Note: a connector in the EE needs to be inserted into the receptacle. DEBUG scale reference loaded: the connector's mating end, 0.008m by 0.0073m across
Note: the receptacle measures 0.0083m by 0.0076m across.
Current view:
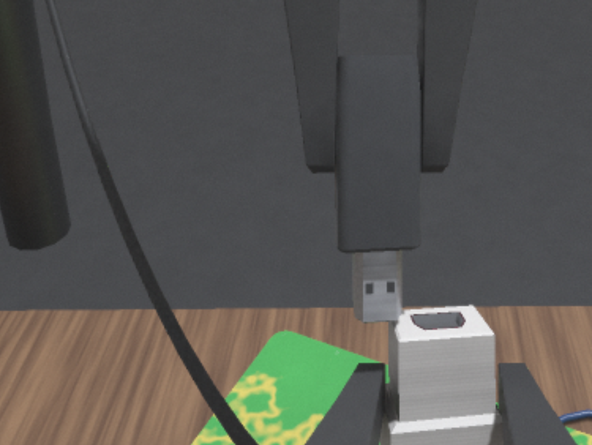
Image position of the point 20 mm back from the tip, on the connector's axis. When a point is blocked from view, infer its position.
(377, 197)
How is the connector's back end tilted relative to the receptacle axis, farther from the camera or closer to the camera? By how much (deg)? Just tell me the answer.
0°
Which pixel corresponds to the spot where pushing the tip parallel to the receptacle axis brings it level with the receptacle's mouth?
(378, 323)
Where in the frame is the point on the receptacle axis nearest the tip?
(439, 313)
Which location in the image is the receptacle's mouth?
(439, 320)
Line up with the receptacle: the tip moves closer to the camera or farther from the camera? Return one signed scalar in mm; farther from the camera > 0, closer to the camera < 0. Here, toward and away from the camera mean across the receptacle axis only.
0.4
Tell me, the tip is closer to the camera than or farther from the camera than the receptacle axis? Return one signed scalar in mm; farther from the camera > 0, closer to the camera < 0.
-0.4
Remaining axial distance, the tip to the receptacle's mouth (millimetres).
1.3 mm
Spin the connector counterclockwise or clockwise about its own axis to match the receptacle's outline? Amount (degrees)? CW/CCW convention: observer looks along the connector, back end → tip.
0°
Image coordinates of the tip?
(378, 315)
